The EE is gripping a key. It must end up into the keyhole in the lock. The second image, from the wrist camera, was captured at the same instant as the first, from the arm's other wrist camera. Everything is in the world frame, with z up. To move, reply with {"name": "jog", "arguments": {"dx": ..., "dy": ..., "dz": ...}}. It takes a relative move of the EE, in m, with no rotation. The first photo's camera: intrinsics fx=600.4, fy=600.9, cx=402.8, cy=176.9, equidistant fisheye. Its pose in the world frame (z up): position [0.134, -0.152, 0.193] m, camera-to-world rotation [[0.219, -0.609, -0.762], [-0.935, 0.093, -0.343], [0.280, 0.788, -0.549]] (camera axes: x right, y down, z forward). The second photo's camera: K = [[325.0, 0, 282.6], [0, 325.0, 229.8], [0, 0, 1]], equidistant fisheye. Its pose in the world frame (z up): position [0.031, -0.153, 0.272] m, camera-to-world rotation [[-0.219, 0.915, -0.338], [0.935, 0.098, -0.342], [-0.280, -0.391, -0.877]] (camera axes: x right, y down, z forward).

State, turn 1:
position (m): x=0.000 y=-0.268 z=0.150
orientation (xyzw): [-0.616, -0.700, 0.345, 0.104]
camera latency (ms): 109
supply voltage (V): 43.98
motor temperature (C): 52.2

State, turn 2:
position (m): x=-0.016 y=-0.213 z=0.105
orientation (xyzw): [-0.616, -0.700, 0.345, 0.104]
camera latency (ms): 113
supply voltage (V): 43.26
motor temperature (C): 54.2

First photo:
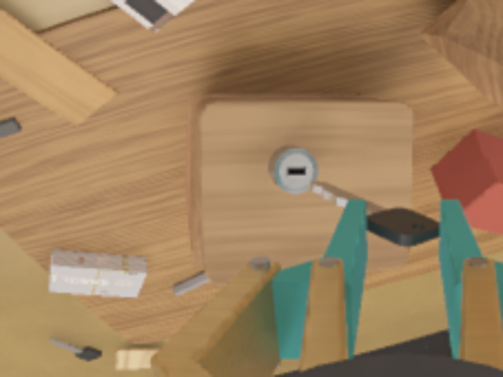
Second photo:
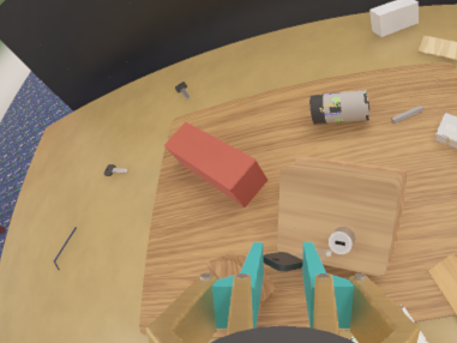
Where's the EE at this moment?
x=-0.016 y=-0.213 z=0.105
